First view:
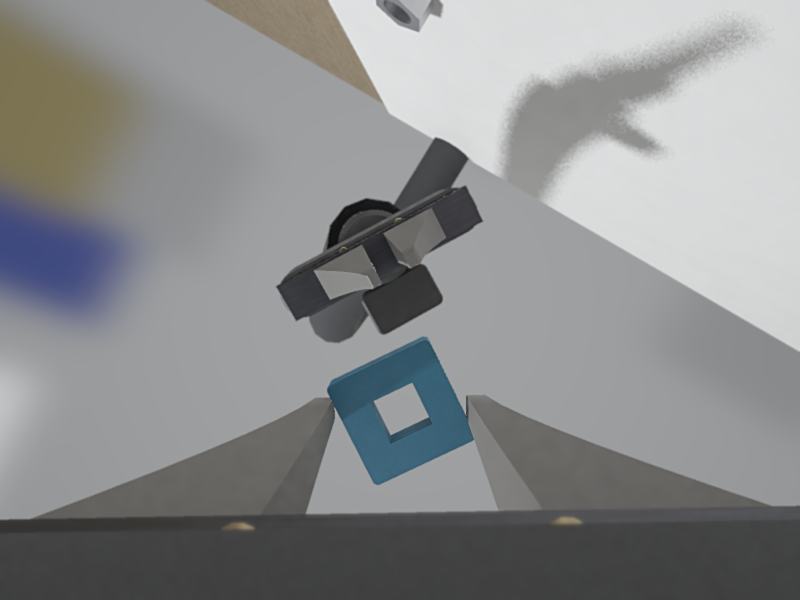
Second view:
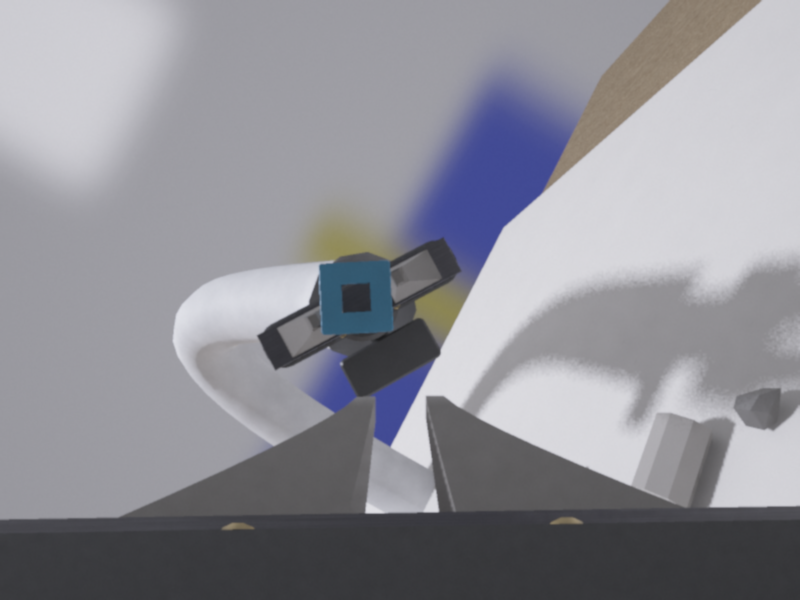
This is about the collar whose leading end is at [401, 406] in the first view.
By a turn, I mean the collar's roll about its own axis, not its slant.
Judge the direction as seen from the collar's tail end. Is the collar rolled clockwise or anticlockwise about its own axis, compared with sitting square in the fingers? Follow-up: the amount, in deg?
25.0° anticlockwise
